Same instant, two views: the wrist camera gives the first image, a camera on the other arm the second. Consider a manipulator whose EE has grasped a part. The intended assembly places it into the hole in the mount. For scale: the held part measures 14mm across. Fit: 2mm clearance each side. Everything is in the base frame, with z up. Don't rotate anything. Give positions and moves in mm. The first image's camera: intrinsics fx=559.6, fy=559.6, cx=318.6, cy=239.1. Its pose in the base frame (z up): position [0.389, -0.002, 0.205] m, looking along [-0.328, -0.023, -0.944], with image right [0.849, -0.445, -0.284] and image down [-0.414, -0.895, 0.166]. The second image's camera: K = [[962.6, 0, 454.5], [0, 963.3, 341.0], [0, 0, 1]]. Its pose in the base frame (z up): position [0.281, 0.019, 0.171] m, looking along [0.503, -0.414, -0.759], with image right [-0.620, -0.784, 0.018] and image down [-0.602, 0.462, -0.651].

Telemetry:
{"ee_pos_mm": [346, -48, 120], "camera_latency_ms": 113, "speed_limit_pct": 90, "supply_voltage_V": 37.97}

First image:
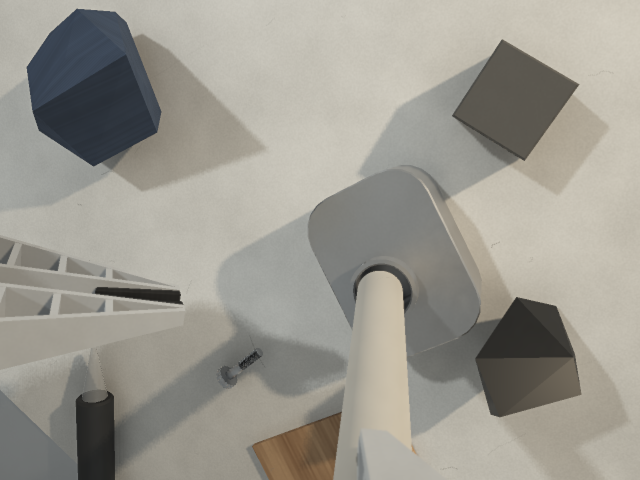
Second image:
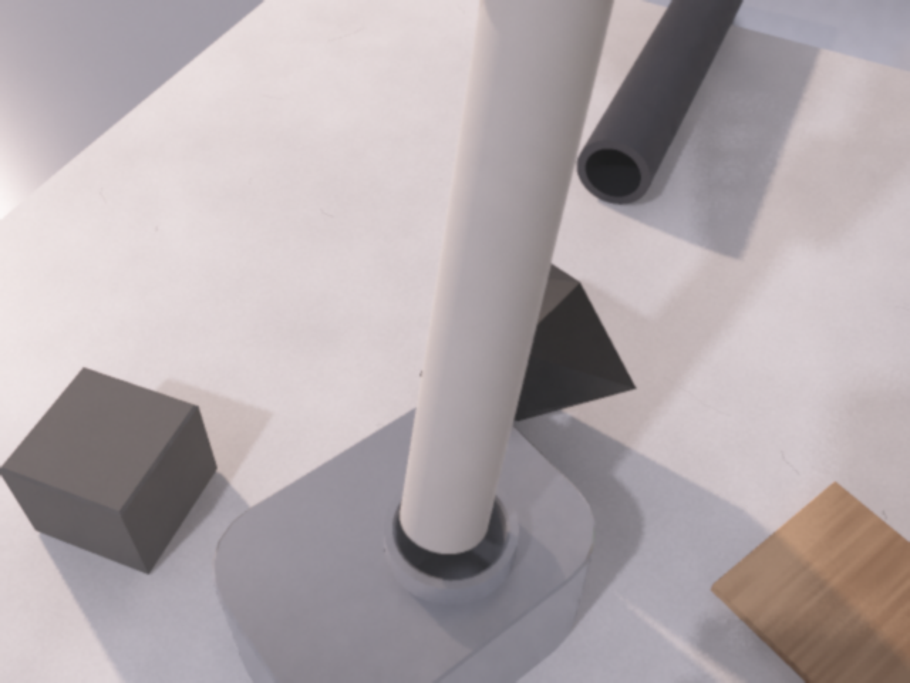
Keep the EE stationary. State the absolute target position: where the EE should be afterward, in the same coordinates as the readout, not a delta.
[346, -48, 120]

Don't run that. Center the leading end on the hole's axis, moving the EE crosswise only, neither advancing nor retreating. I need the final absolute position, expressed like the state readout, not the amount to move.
[346, -49, 120]

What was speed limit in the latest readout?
90%
